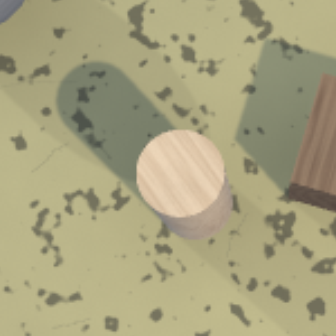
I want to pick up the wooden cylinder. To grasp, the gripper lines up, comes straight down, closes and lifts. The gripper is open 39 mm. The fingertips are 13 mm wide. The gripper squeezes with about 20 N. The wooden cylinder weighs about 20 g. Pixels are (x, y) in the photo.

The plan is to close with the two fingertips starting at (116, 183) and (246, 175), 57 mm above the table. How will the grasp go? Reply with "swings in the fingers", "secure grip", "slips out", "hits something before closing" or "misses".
secure grip
